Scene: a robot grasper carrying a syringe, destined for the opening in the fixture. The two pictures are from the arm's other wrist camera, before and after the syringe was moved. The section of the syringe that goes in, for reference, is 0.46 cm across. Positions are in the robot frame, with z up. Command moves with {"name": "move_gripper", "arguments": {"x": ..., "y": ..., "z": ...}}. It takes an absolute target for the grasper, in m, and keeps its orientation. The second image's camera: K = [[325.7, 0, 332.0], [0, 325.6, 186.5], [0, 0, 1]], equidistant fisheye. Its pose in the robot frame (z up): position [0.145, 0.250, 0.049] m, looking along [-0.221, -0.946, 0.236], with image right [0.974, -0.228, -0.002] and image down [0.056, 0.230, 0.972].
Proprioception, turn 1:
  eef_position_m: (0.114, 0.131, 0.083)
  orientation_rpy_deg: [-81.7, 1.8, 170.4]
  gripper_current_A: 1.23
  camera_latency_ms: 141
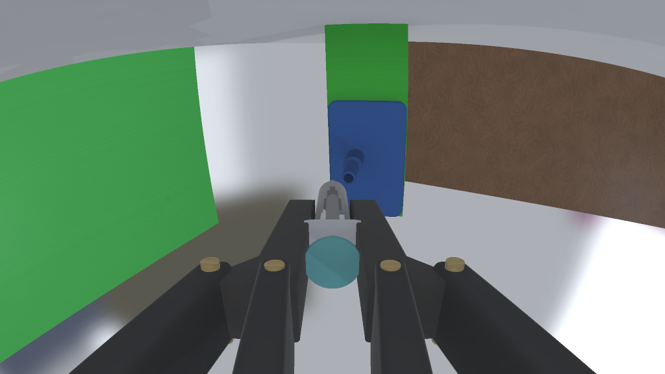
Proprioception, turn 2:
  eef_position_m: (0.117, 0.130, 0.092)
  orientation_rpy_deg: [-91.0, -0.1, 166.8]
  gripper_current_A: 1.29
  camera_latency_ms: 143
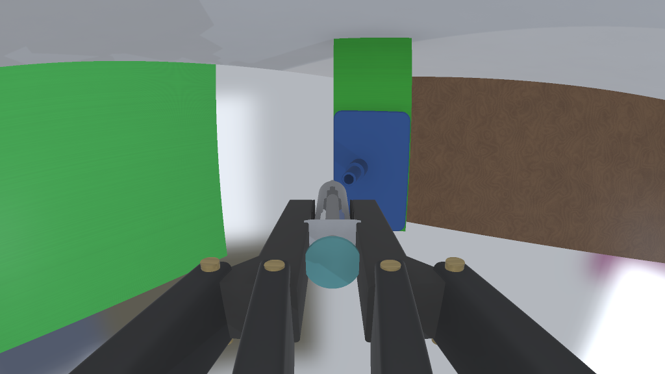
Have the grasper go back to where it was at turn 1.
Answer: {"name": "move_gripper", "arguments": {"x": 0.114, "y": 0.131, "z": 0.083}}
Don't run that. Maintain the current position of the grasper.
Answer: {"name": "move_gripper", "arguments": {"x": 0.117, "y": 0.130, "z": 0.092}}
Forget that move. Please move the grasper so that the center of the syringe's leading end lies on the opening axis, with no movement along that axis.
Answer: {"name": "move_gripper", "arguments": {"x": 0.126, "y": 0.130, "z": 0.090}}
